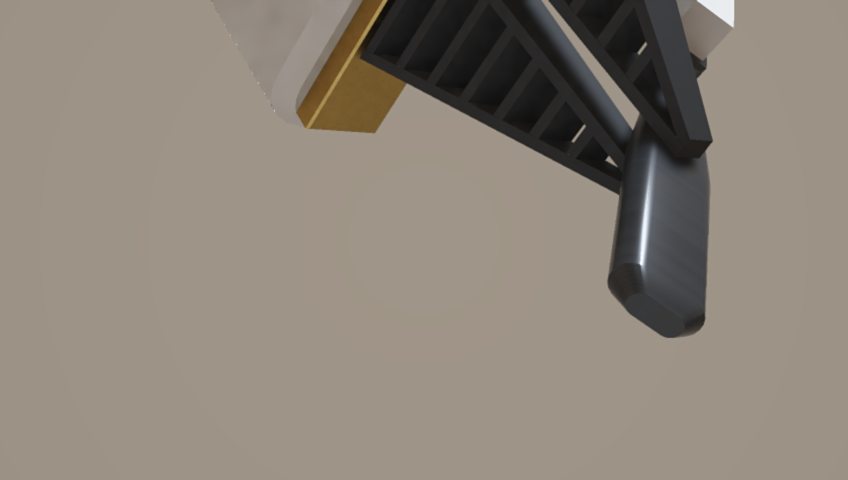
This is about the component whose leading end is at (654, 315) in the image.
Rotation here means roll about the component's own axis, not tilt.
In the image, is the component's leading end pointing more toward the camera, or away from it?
Toward
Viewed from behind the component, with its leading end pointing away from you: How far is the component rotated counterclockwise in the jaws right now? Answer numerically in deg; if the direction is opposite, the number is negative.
+5
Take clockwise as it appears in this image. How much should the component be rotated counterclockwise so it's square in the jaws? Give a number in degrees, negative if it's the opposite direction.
+5
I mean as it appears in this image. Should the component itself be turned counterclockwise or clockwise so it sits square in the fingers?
Counterclockwise
